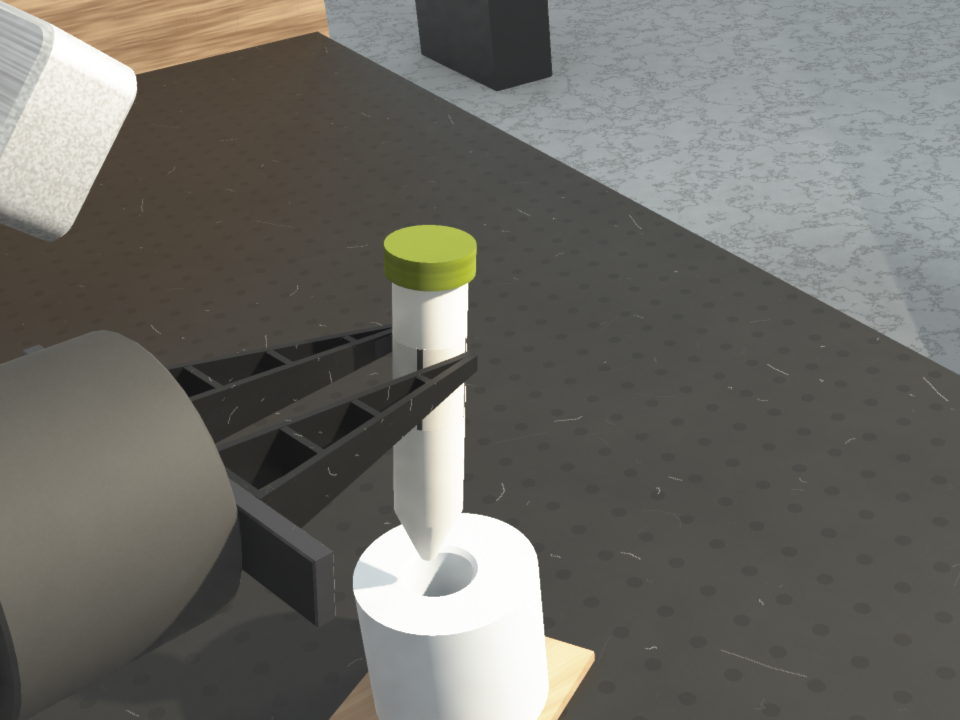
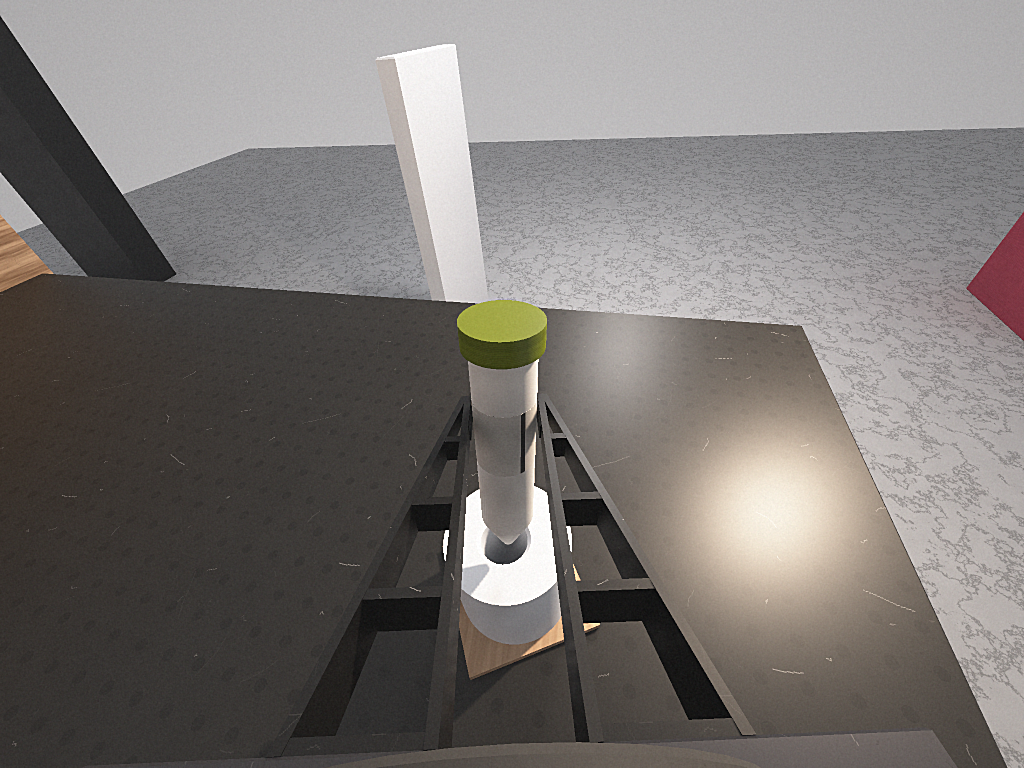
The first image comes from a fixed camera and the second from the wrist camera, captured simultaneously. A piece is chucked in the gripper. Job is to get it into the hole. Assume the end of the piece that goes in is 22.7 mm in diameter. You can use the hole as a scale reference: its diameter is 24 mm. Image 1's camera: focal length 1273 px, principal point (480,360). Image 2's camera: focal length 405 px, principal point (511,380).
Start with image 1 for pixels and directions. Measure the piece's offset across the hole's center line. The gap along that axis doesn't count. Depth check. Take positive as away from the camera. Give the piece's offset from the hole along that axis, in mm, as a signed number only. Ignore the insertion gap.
-6.2
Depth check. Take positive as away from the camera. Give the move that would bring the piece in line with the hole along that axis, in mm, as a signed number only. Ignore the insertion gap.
+6.2
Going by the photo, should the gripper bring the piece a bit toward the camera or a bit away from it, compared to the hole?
A bit away from the camera, 6.2 mm.
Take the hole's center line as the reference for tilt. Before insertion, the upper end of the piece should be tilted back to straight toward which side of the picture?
Left
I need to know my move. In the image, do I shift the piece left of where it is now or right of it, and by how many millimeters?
Right of it, 3.0 mm
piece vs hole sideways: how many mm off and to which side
3.0 mm, left
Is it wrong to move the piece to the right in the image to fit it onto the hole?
No
